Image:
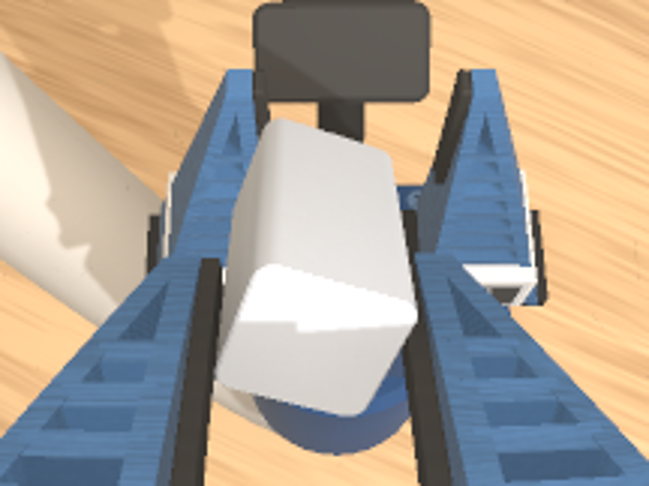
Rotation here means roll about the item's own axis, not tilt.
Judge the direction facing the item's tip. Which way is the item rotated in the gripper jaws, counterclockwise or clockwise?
Counterclockwise

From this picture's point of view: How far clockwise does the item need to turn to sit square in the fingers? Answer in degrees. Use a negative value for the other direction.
-20

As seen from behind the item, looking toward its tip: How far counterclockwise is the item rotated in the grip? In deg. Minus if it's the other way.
-20

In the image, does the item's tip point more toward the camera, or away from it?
Away
